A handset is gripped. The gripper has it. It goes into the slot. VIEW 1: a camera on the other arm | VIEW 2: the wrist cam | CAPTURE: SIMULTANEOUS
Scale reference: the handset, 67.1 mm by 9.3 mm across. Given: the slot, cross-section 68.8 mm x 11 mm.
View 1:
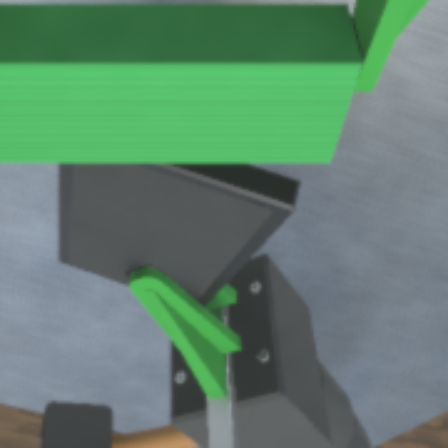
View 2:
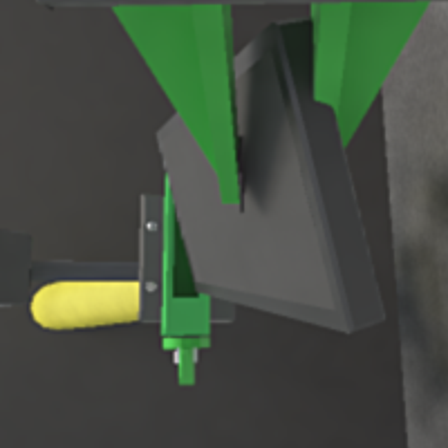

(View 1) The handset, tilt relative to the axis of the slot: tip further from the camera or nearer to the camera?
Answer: nearer
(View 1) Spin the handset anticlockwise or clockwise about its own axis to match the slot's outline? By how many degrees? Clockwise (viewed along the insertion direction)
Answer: clockwise, 16 degrees
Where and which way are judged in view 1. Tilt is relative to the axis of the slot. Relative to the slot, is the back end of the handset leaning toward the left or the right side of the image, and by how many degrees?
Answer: Toward the left side, 8 degrees
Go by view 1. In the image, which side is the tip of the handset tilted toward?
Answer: Right
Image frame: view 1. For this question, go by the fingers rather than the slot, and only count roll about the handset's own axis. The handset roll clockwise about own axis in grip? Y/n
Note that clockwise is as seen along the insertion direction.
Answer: no
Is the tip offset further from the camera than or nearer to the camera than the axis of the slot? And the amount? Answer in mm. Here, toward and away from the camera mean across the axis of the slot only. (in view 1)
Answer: 0 mm
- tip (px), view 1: [181, 155]
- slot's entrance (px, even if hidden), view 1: [179, 136]
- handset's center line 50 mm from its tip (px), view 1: [158, 213]
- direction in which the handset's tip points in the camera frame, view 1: [0.13, -0.44, -0.89]
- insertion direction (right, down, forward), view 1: [0.00, -0.64, -0.77]
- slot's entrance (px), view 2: [186, 216]
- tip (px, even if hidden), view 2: [186, 210]
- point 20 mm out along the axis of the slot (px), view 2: [186, 207]
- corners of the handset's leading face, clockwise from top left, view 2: [158, 135], [175, 132], [214, 284], [198, 289]
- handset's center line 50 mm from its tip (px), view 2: [219, 202]
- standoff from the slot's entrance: 8 mm
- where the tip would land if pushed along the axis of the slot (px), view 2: [187, 214]
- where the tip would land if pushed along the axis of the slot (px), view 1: [182, 136]
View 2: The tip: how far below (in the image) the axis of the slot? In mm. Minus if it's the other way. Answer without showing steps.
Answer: -1
